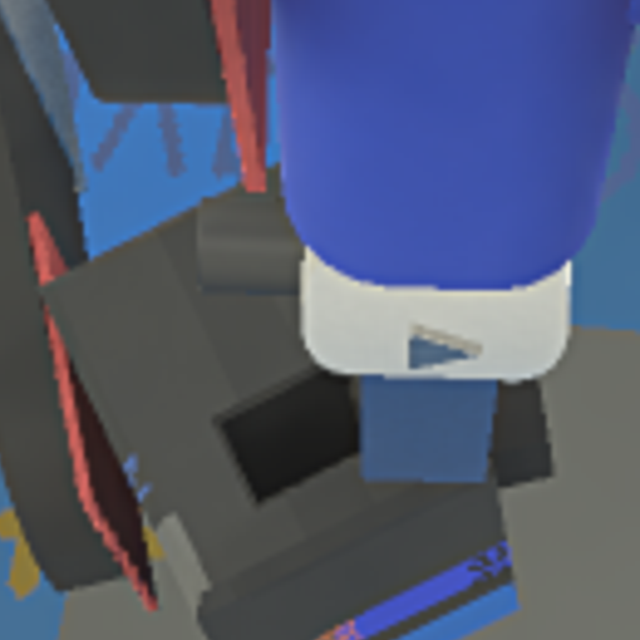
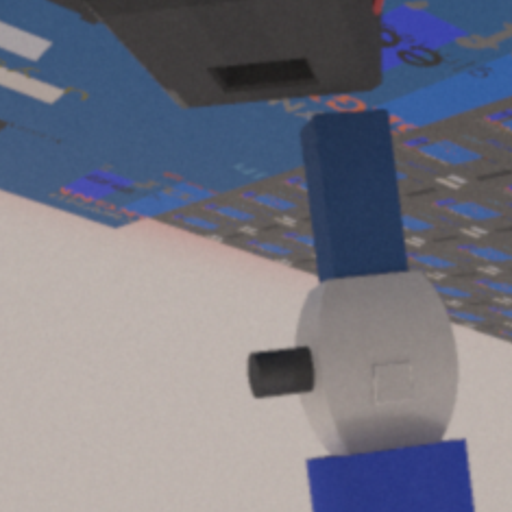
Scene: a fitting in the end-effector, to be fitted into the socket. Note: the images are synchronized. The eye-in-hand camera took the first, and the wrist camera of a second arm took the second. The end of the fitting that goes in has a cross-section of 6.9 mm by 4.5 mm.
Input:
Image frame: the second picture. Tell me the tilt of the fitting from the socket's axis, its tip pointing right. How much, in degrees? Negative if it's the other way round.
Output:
-7
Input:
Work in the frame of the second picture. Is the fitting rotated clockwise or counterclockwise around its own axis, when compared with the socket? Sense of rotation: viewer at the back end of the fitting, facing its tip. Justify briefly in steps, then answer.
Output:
Across its tip, its midline runs from (306, 121) to (379, 116)
Matched to the socket, that would run from (305, 126) to (381, 110)
So it's rolled about 27° clockwise
=> clockwise
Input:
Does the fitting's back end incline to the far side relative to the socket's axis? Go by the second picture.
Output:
yes
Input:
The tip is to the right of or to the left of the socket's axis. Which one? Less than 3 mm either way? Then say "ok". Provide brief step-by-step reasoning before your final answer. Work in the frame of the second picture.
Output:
Tip at (343, 119), socket at (264, 76)
Gap along the axis ≈ 2.5 mm
Pushed straight in, it lands at (342, 90)
Its miss has a component of 78.5 px right
Scale that way ≈ 11.48 px/mm
Offset = 78.5 / 11.48 = 6.8 mm
=> right
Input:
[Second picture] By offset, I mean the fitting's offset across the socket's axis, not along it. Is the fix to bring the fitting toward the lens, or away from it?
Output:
Toward the lens, 4.1 mm.
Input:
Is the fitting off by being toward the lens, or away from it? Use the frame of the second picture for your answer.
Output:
Away from the lens, 4.1 mm.
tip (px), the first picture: (424, 444)
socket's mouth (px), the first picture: (297, 430)
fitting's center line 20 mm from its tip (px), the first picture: (435, 272)
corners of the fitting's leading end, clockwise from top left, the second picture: (313, 113), (388, 108), (370, 124), (299, 129)
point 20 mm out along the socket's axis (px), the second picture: (265, 310)
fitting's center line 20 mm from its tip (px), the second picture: (371, 342)
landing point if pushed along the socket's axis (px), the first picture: (428, 462)
